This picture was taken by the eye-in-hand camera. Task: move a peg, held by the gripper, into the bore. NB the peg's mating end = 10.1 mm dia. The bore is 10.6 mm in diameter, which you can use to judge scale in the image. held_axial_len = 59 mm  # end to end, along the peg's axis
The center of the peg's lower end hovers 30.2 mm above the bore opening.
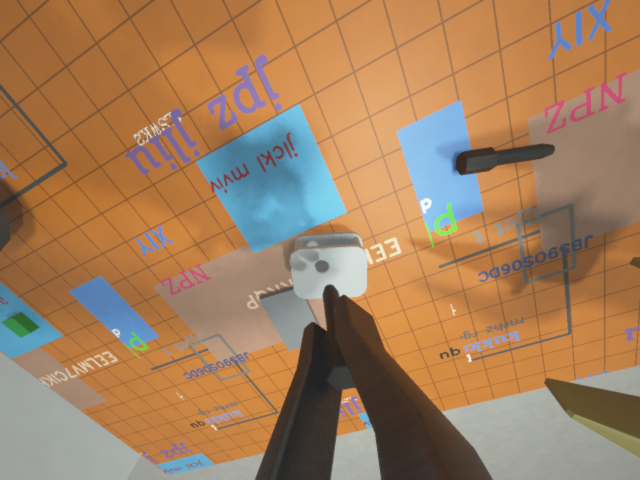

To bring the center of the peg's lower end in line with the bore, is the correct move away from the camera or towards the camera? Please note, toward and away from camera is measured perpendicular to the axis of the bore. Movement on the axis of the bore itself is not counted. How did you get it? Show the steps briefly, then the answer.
Leading end at (329, 288), bore at (321, 266)
Gap along the axis ≈ 30.2 mm
Pushed straight in, it lands at (329, 264)
Its miss has a component of 2.2 px towards the camera
Scale that way ≈ 1.17 px/mm
Offset = 2.2 / 1.17 = 1.9 mm
=> Away
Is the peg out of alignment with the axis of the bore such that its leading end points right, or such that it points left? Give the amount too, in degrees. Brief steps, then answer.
Leading end at (329, 288)
50 mm back along its center line: (342, 359)
If it were straight, that would be at (330, 358)
The difference has a component of 12.0 px right
At about 2.35 px/mm, that's 12.0 / 2.35 = 5.1 mm
Its rear end leans asin(5.1 / 50) = 6° that way, so its leading end points left
=> Left, 6°
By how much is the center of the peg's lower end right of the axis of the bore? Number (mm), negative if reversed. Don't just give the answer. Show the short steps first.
Leading end at (329, 288), bore at (321, 266)
Gap along the axis ≈ 30.2 mm
Pushed straight in, it lands at (329, 264)
Its miss has a component of 7.8 px right
Scale that way ≈ 1.34 px/mm
Offset = 7.8 / 1.34 = 5.8 mm
=> 5.8
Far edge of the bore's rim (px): (321, 272)
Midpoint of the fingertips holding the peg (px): (337, 323)
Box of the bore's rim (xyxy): [314, 260, 328, 272]
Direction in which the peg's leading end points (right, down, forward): [-0.07, -0.41, 0.91]
